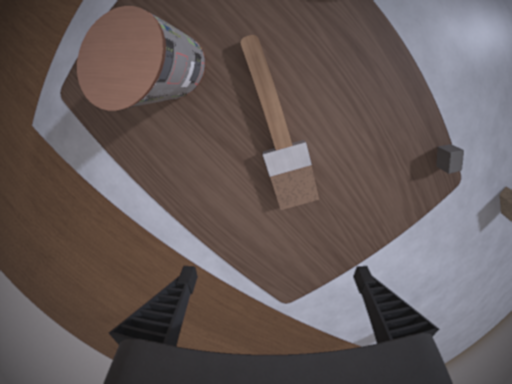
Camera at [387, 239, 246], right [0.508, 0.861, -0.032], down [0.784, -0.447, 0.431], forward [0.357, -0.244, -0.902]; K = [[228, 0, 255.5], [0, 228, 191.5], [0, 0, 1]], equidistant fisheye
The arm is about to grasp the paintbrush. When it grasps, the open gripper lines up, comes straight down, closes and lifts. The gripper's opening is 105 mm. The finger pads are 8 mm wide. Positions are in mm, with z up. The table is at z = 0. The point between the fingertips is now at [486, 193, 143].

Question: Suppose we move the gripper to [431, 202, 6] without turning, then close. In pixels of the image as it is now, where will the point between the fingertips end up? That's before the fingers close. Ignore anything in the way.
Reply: [254, 142]

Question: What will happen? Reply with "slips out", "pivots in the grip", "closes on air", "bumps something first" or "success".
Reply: bumps something first

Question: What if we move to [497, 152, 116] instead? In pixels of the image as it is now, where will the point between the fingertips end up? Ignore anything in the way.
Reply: [237, 275]

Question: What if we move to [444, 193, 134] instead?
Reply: [243, 220]

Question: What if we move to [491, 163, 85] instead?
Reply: [248, 243]

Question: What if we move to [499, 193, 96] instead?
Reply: [282, 244]
